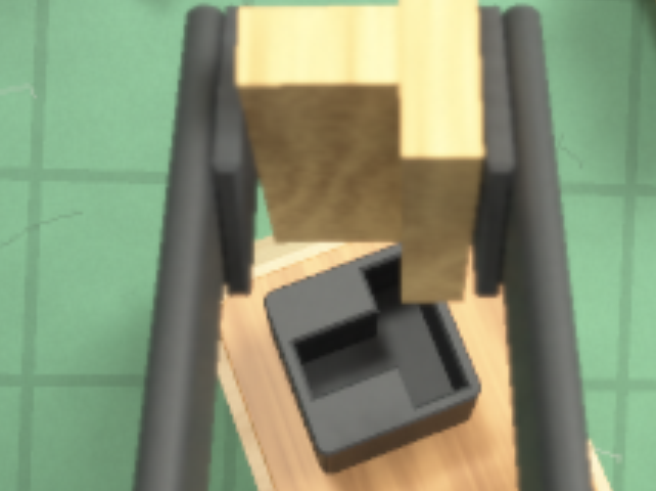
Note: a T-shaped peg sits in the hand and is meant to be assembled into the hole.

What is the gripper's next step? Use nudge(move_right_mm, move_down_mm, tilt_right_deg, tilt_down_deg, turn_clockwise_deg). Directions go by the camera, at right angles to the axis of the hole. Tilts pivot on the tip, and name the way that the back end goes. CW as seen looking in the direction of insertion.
nudge(0.6, 0.1, 1, 2, -21)

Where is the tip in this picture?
[368, 211]

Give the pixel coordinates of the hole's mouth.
[371, 343]

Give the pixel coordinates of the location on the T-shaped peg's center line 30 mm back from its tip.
[361, 92]

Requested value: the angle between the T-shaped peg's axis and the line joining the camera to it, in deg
19°

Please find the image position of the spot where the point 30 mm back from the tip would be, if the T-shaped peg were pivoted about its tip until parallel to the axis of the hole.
[369, 105]

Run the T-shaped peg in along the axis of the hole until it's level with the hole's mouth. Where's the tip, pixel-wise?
[366, 342]
